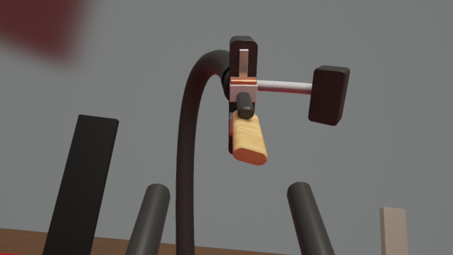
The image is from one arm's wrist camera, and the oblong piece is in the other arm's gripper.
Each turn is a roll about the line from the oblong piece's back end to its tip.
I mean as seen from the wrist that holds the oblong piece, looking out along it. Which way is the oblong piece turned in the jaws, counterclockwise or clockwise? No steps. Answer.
counterclockwise
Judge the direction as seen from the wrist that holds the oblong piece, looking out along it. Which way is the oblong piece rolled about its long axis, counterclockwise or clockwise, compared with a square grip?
counterclockwise
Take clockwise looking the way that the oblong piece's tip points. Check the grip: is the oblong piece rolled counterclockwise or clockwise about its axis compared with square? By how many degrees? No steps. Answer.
counterclockwise, 18 degrees
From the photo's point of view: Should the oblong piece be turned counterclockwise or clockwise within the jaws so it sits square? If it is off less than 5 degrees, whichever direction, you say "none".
counterclockwise
